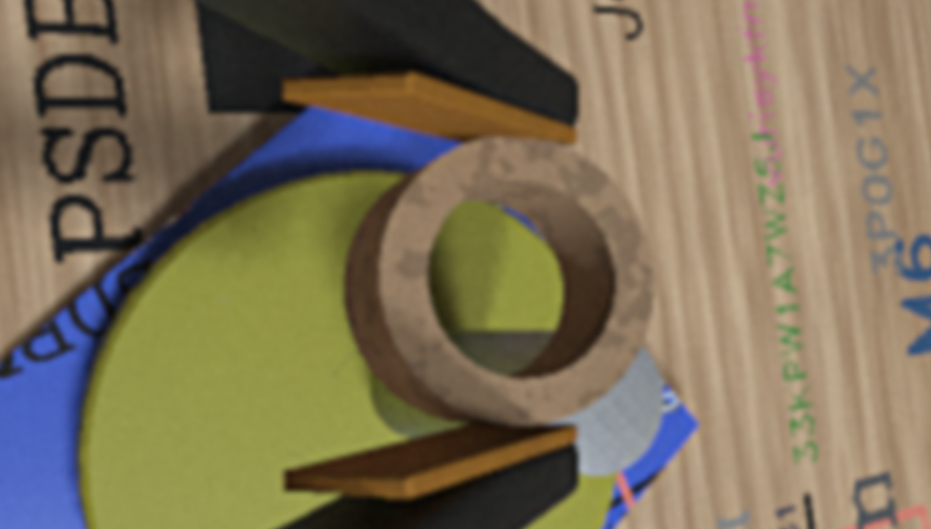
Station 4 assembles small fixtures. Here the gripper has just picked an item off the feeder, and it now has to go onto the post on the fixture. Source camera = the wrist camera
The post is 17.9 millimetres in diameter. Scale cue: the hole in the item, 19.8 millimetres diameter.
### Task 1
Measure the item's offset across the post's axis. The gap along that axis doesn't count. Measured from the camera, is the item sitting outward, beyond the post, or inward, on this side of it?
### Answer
Inward
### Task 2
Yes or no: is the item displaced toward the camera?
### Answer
Yes
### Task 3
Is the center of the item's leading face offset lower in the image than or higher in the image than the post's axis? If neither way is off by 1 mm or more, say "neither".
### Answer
higher
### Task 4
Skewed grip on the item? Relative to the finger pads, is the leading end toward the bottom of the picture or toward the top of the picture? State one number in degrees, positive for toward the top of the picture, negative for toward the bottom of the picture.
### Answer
-5
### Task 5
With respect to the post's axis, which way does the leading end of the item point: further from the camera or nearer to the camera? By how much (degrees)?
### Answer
3 degrees further
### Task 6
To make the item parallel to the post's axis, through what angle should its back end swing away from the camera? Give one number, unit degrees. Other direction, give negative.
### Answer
3
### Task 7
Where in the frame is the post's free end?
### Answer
[602, 402]
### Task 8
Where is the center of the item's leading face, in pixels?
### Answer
[478, 290]
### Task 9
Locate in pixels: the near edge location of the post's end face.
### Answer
[536, 402]
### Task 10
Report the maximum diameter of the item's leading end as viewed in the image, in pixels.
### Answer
265
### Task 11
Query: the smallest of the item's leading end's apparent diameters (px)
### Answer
253
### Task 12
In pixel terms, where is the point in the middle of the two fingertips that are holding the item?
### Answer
[528, 284]
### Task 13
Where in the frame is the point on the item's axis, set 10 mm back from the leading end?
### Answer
[512, 282]
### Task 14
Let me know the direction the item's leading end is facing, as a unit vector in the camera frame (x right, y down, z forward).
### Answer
[-0.54, 0.09, 0.84]
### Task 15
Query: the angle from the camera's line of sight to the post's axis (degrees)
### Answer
29
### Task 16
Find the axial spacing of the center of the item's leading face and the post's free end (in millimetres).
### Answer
7.8
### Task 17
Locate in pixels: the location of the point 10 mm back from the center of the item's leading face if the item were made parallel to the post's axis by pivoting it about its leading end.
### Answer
[517, 287]
